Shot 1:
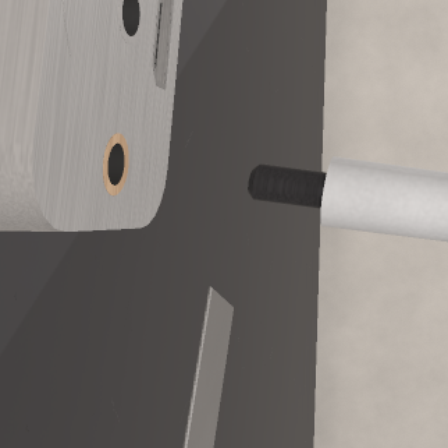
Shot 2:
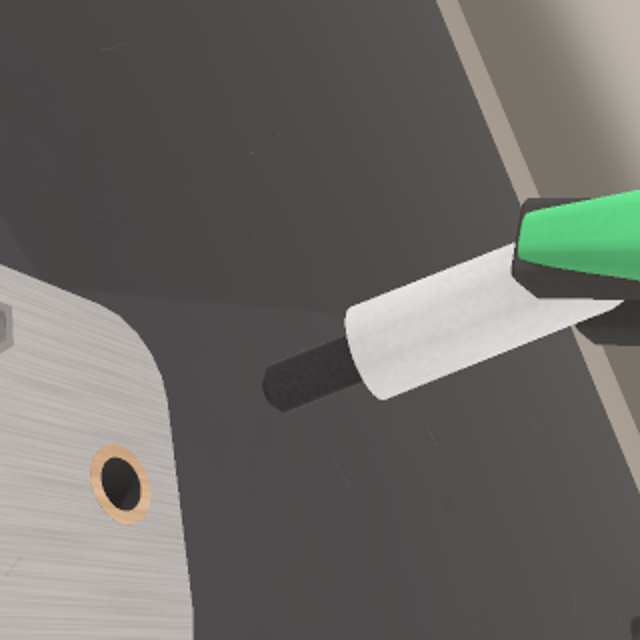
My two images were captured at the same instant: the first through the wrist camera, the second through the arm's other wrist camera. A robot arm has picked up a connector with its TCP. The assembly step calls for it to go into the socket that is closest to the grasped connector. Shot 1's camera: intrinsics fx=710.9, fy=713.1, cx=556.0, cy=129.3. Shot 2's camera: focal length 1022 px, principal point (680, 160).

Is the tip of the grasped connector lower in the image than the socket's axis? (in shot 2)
No
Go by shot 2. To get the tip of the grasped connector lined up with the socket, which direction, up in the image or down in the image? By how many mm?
Down, 2.1 mm
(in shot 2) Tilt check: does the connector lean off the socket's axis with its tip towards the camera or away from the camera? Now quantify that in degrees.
Towards, 5 degrees
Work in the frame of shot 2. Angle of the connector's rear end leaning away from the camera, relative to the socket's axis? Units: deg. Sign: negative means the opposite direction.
+5
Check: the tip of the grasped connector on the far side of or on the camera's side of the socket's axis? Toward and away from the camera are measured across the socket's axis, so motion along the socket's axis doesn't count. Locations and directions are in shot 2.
Far side
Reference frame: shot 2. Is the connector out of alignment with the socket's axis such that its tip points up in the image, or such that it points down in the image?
Up
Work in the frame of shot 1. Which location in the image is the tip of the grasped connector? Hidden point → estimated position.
(251, 181)
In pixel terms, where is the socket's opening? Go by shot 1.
(116, 164)
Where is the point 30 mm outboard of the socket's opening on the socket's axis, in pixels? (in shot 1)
(339, 172)
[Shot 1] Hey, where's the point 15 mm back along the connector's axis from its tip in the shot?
(355, 194)
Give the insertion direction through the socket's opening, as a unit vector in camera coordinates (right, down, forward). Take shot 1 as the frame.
[-0.98, -0.05, -0.20]
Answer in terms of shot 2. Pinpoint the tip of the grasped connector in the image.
(271, 391)
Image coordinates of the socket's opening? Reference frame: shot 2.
(121, 483)
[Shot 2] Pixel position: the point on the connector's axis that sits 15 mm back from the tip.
(403, 339)
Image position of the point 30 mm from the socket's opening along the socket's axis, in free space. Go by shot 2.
(376, 364)
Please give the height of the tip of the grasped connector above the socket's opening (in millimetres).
17.3 mm
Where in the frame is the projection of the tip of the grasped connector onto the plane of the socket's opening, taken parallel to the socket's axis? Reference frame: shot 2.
(129, 457)
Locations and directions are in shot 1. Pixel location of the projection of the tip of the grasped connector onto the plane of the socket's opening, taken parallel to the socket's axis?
(123, 177)
